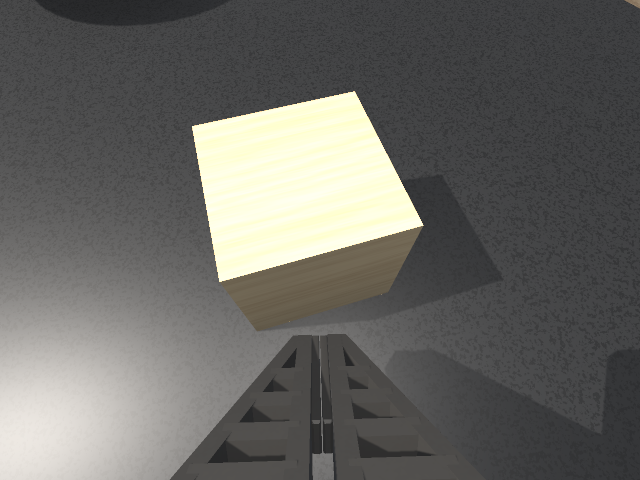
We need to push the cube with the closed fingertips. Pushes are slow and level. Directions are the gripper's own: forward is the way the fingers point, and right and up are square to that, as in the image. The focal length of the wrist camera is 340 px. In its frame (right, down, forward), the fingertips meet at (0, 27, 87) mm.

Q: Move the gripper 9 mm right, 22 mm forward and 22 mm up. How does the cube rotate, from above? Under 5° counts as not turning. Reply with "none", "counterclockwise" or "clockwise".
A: counterclockwise
